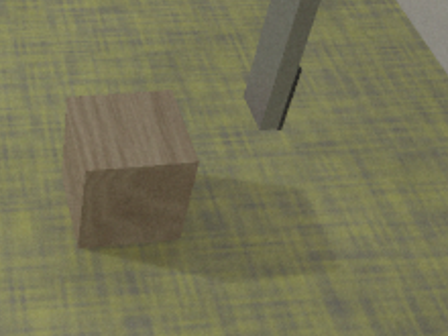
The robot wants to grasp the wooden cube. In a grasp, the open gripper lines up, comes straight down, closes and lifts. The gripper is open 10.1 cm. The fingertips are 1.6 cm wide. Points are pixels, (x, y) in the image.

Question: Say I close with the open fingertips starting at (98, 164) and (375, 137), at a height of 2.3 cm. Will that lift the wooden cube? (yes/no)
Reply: no
